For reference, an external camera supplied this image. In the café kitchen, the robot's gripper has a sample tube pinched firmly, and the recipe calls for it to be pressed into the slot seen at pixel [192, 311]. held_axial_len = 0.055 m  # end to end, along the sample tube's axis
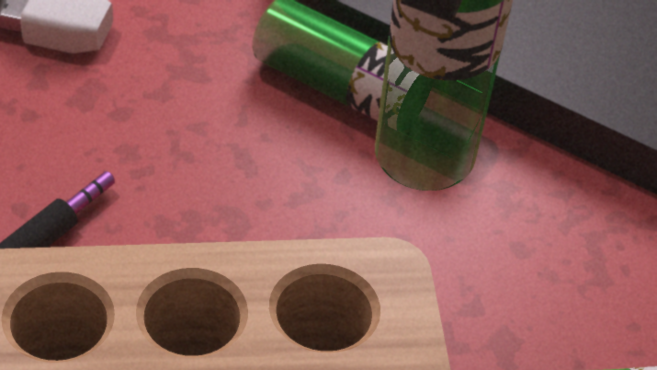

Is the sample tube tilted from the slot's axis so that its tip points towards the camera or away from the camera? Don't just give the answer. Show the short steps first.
Tip at [424, 153]
20 mm back along its center line: [439, 71]
If it were straight, that would be at [442, 62]
The difference has a component of 8.7 px towards the camera
At about 4.52 px/mm, that's 8.7 / 4.52 = 1.9 mm
Its rear end leans asin(1.9 / 20) = 5° that way, so its tip points away from the camera
Answer: Away
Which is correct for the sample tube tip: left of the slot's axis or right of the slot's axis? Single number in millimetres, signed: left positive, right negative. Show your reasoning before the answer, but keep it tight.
Tip at [424, 153], slot at [192, 311]
Gap along the axis ≈ 41.2 mm
Pushed straight in, it lands at [395, 306]
Its miss has a component of 201.6 px right
Scale that way ≈ 5.4 px/mm
Offset = 201.6 / 5.4 = 37.3 mm
Answer: -37.3
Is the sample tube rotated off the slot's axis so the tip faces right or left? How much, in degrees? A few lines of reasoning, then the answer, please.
Tip at [424, 153]
20 mm back along its center line: [439, 71]
If it were straight, that would be at [442, 62]
The difference has a component of 2.8 px left
At about 6.67 px/mm, that's 2.8 / 6.67 = 0.4 mm
Its rear end leans asin(0.4 / 20) = 1° that way, so its tip points right
Answer: Right, 1 deg
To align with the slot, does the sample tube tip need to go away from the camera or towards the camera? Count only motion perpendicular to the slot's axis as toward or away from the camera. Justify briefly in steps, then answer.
Tip at [424, 153], slot at [192, 311]
Gap along the axis ≈ 41.2 mm
Pushed straight in, it lands at [395, 306]
Its miss has a component of 25.8 px away from the camera
Scale that way ≈ 4.31 px/mm
Offset = 25.8 / 4.31 = 6.0 mm
Answer: Towards
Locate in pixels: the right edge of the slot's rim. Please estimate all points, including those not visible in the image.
[240, 316]
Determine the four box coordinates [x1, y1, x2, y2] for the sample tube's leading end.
[379, 118, 470, 190]
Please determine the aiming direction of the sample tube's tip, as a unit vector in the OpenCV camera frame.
[0.02, 0.56, 0.83]
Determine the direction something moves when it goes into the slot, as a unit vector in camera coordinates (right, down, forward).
[-0.02, 0.64, 0.77]
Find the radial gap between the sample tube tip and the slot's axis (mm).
37.8 mm
